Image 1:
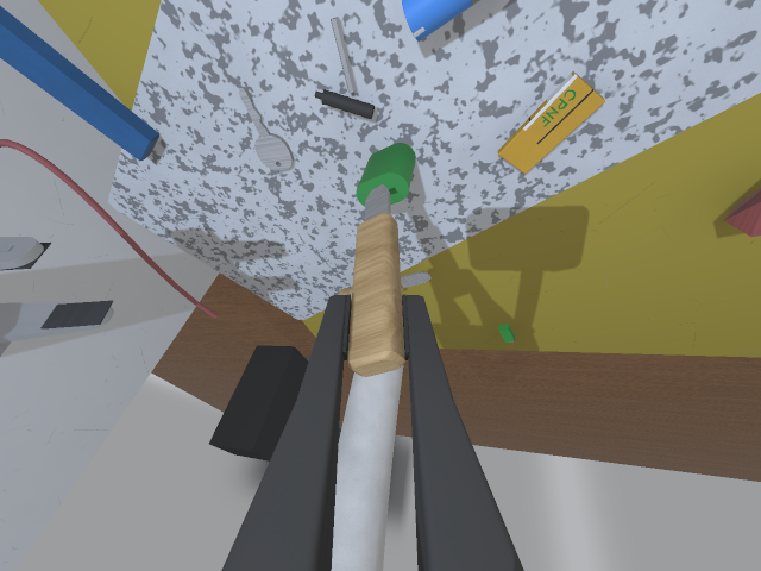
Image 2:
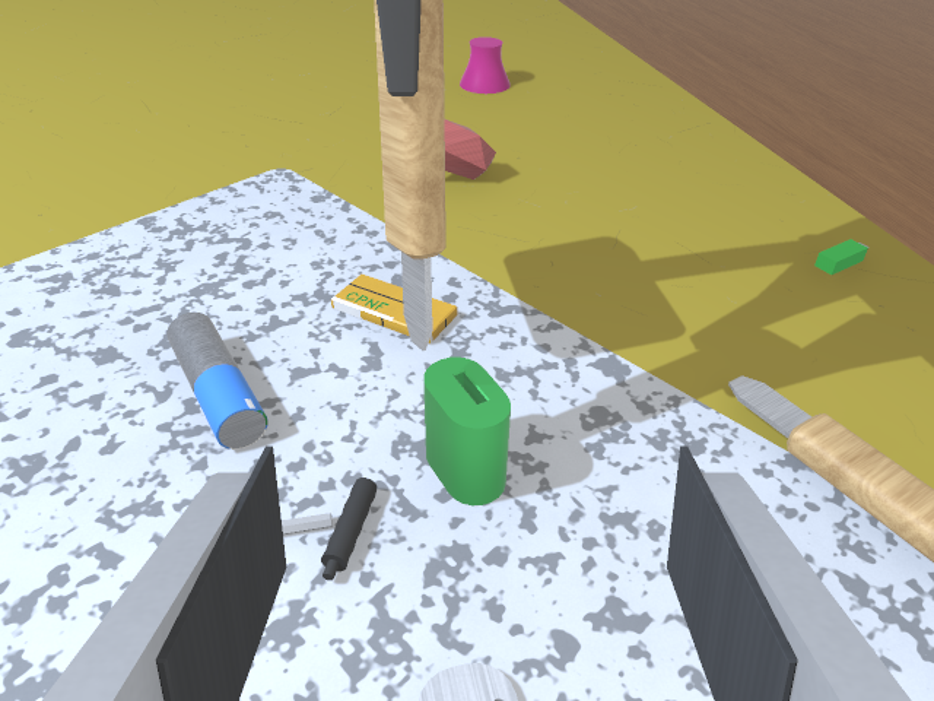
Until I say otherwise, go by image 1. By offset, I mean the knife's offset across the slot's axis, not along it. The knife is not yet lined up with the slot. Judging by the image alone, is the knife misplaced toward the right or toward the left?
Toward the left
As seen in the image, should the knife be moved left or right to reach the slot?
Right
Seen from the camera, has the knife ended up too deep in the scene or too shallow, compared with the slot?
Too shallow
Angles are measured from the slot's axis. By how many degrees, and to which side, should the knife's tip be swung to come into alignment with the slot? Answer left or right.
10 degrees, right
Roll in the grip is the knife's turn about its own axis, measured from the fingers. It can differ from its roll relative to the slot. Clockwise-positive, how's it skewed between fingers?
-32°
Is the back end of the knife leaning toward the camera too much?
Yes
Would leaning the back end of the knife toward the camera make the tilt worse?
Yes
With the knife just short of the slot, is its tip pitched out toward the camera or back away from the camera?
Back away from the camera
